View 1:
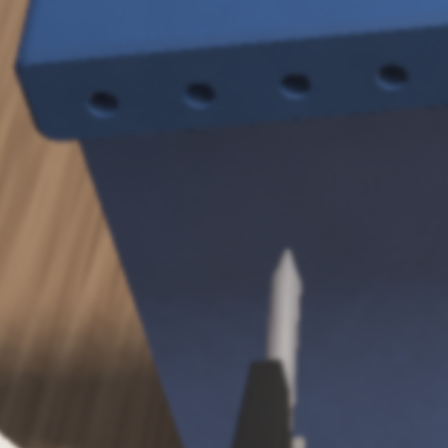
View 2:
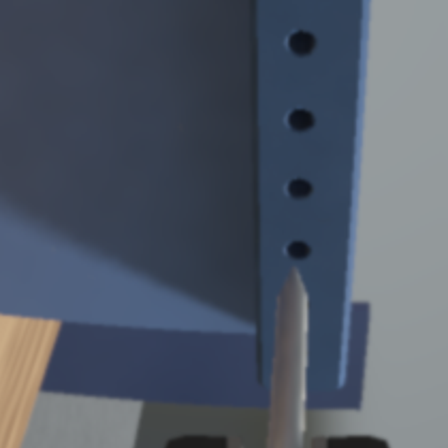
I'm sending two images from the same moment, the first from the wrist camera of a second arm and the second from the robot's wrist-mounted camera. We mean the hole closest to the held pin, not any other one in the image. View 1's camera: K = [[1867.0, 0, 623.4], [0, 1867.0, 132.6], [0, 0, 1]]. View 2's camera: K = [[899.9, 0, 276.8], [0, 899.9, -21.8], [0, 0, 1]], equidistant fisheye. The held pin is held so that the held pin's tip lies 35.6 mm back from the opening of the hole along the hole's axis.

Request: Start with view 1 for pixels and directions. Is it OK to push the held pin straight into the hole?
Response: Yes. It's lined up and straight, so guide it straight in.
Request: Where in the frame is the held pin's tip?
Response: (287, 250)
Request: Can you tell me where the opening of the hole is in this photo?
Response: (296, 86)
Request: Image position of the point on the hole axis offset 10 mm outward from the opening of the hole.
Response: (293, 129)
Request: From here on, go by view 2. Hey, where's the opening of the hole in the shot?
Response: (300, 120)
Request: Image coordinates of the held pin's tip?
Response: (294, 268)
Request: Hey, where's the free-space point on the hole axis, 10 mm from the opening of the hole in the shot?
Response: (298, 156)
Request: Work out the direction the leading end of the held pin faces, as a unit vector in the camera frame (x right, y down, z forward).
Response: [0.05, -0.44, 0.90]
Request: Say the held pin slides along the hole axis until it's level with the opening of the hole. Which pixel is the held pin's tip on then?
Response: (299, 121)
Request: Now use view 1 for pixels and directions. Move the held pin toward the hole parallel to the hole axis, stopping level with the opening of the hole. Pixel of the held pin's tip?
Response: (297, 86)
